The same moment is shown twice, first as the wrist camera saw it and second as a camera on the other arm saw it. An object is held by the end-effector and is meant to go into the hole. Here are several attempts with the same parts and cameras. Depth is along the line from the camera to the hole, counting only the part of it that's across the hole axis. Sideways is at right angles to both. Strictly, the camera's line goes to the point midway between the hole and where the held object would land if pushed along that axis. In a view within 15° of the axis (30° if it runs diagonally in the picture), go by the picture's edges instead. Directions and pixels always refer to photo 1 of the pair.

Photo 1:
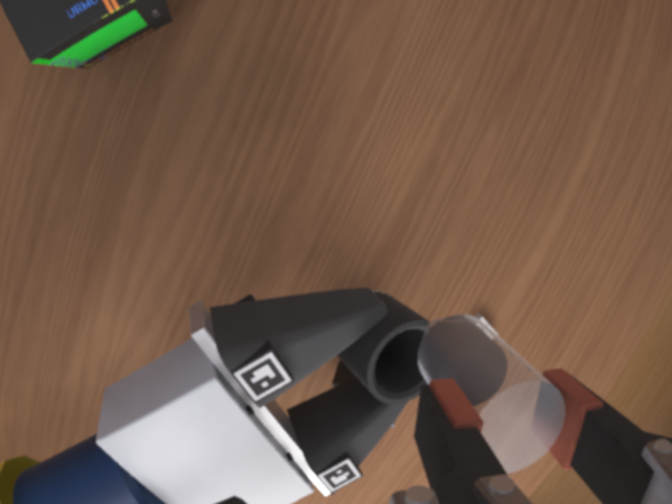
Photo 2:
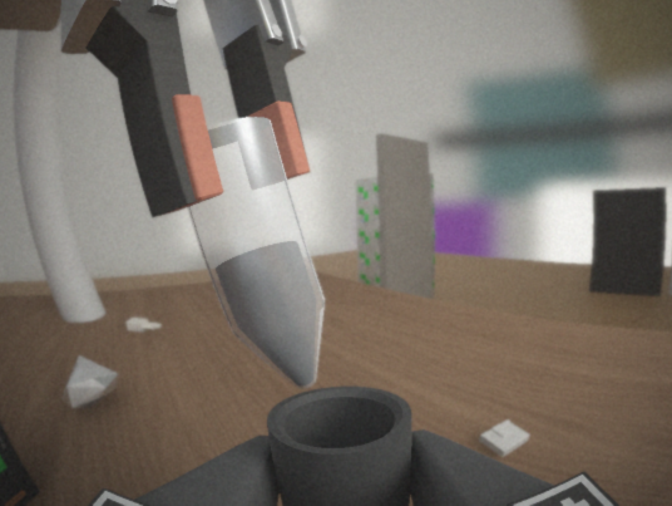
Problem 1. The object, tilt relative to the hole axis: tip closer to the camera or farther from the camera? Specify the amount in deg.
Farther, 17°

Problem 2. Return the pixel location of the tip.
(435,327)

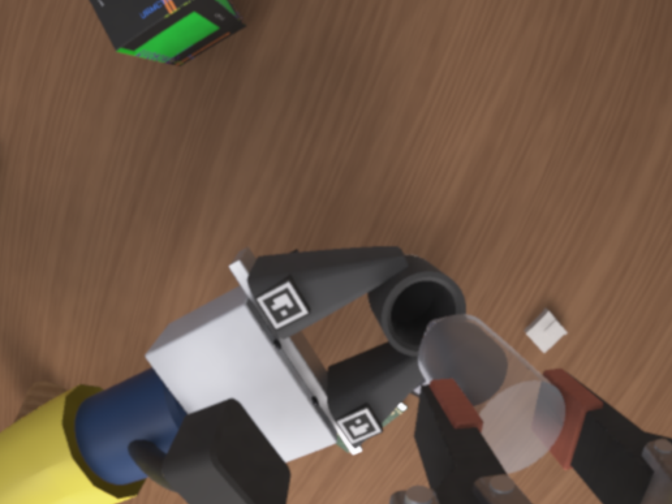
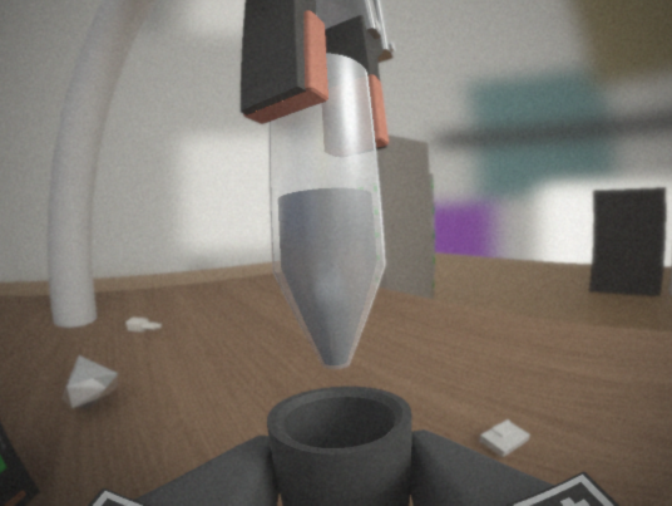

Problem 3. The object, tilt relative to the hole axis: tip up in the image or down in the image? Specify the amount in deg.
0°

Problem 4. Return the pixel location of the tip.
(435,327)

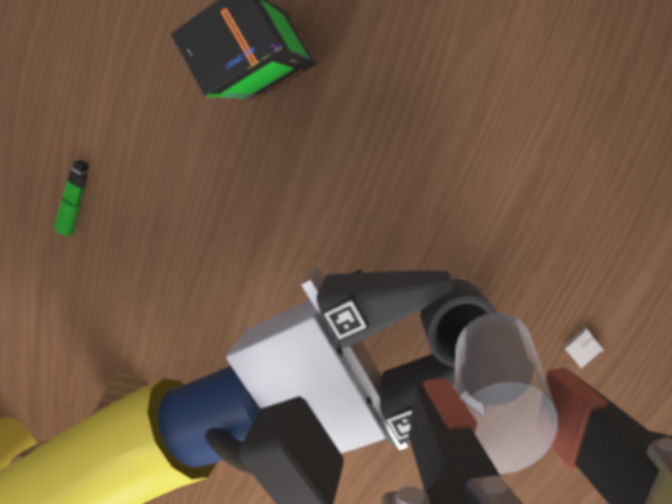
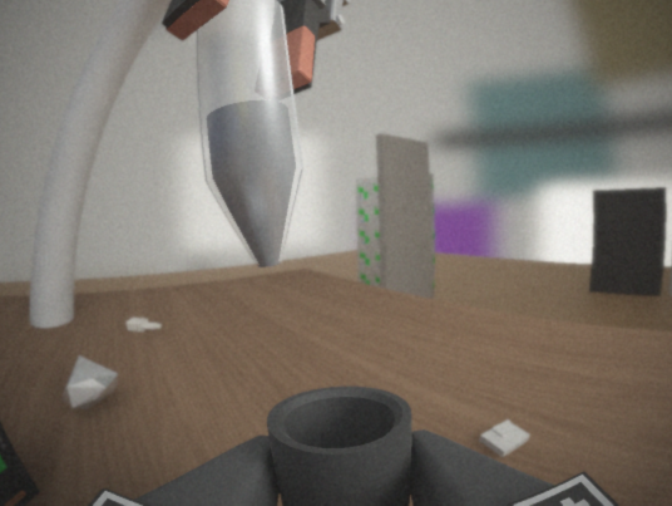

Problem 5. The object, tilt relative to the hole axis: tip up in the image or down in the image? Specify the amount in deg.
Up, 1°

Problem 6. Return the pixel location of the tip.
(490,325)
